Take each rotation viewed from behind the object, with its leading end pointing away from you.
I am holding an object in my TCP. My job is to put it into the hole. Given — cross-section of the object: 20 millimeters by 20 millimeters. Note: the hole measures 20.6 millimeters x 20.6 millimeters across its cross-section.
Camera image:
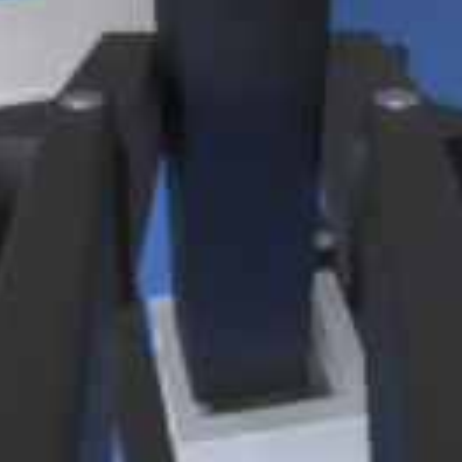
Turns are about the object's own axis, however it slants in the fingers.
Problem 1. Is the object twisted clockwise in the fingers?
no
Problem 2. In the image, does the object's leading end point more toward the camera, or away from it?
away
